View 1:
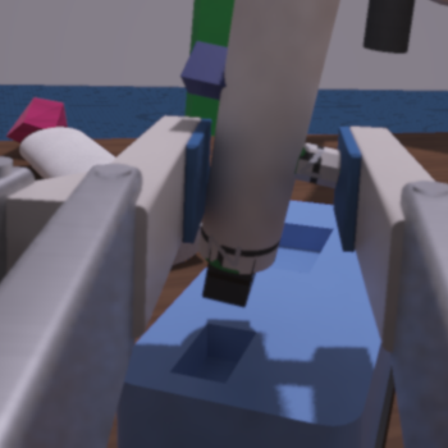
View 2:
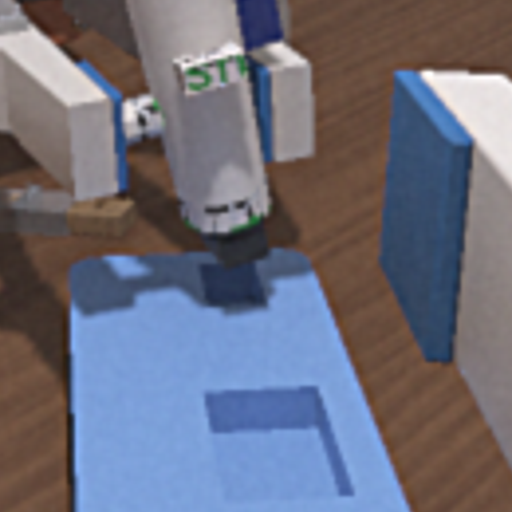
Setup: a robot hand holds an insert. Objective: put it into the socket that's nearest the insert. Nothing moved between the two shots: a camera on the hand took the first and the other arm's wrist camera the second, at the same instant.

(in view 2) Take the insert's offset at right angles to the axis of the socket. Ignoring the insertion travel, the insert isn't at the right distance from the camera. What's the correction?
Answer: Move it farther from the camera.

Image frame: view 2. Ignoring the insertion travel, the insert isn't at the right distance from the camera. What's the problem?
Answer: It's too close to the camera.
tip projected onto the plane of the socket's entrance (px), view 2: (235,301)
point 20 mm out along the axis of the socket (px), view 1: (216,253)
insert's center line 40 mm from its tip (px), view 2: (189,40)

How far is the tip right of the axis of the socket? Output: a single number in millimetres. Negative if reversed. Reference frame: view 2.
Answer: 0.6
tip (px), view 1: (230,283)

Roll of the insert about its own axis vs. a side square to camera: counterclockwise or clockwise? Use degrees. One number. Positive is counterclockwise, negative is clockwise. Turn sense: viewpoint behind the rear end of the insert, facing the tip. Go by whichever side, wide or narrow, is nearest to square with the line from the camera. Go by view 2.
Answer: 12

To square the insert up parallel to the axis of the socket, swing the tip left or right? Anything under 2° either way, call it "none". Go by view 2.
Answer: left
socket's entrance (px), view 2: (231,283)
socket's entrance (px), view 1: (215,351)

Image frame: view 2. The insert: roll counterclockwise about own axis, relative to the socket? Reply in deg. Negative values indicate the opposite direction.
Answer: 10

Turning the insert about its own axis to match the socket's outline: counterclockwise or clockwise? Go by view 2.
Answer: clockwise
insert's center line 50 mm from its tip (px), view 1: (278,44)
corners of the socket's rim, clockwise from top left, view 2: (197,264), (254,261), (267,304), (207,307)
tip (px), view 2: (234,248)

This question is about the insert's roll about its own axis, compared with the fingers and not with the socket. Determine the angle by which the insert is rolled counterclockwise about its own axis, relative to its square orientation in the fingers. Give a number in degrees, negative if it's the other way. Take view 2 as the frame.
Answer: -6
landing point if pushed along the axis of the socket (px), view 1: (230,331)
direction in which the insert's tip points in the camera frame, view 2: [0.21, 0.95, 0.23]

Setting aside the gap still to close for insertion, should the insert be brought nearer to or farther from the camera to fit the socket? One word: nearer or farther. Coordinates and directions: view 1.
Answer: nearer

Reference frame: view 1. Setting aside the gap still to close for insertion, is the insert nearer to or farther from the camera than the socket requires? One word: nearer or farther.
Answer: farther
